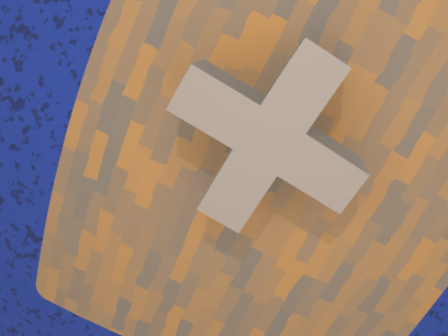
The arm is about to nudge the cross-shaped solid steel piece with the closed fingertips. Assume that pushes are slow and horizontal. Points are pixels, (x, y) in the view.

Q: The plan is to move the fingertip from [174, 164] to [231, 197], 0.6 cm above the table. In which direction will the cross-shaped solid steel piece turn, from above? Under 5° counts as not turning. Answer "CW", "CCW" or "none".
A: CCW
